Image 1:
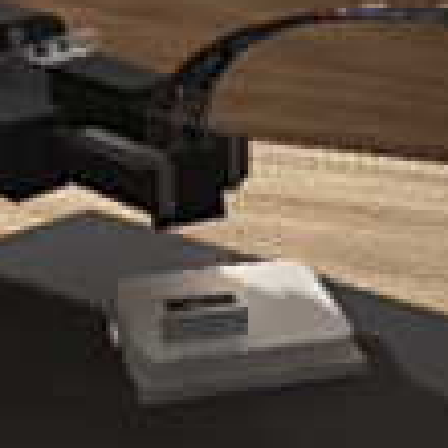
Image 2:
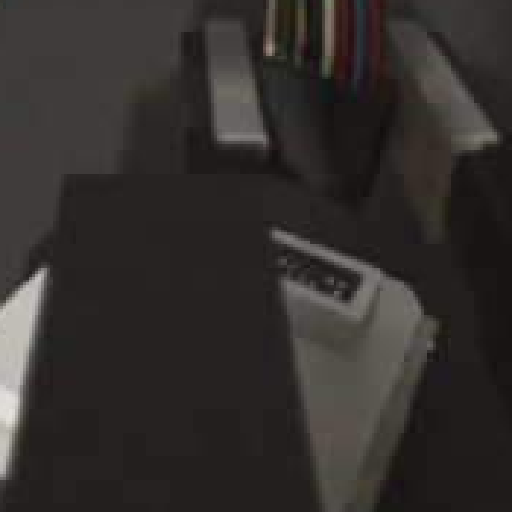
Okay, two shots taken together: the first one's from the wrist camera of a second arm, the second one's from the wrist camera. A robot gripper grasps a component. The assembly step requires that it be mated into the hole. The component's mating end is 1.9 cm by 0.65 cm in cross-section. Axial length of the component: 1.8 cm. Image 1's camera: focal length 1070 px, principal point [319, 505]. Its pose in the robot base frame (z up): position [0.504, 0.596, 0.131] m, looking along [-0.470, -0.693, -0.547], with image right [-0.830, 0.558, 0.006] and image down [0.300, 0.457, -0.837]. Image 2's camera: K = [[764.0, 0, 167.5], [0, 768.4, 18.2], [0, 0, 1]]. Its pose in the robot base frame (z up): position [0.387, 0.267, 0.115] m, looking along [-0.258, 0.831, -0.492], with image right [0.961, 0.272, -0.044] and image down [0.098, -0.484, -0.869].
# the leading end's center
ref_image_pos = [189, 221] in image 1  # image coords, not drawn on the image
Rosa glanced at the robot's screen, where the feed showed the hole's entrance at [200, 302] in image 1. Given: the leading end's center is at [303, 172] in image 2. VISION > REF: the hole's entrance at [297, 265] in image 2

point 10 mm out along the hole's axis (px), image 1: [198, 267]
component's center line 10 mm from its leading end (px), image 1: [183, 183]
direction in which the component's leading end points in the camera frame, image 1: [0.08, 0.82, 0.57]
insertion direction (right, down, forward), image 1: [-0.03, 0.79, 0.61]
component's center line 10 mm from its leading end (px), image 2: [312, 117]
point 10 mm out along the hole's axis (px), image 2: [302, 215]
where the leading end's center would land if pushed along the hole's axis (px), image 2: [292, 286]
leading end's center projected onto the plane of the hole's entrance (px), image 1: [192, 295]

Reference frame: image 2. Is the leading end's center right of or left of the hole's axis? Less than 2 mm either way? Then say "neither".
neither

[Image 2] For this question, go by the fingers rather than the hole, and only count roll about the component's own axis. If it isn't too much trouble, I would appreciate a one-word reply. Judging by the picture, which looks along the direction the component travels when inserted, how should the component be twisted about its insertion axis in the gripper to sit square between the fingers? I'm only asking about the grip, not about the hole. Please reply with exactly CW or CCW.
CCW

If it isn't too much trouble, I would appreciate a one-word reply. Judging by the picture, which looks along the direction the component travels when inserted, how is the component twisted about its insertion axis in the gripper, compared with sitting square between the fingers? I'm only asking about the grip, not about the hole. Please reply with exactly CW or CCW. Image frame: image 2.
CW

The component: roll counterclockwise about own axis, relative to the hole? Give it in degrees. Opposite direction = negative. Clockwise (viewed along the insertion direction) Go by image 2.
-1

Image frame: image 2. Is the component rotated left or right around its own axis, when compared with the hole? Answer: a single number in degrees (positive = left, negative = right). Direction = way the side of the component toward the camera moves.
+1

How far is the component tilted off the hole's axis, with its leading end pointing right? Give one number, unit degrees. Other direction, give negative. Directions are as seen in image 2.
-4

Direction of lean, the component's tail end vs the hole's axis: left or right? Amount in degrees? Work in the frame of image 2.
4° right

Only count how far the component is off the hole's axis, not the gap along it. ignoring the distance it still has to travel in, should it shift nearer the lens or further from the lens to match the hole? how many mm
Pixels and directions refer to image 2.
further from the lens, 4.6 mm

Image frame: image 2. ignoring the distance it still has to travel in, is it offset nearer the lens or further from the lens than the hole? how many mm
nearer the lens, 4.6 mm

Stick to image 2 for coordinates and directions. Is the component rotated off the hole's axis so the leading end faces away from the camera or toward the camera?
away

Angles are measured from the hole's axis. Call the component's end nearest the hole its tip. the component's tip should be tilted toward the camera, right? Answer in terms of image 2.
yes

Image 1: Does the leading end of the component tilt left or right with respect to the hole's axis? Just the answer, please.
right
